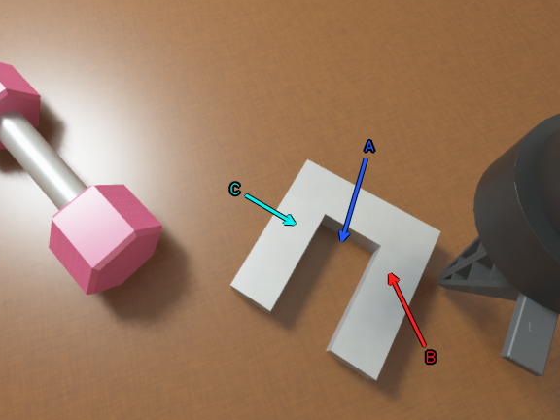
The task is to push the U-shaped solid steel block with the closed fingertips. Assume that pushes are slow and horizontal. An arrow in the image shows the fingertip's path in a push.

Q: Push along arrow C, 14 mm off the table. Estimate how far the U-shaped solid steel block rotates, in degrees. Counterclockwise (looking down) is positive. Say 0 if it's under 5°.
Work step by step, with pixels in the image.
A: The push goes from [246, 195] to [293, 223].
In the image, it goes mostly right.
The center of mass is at [339, 253].
The push's line passes through the center of mass.
Pushing right, through the center of mass, slides it with almost no turn.
Answer: 0
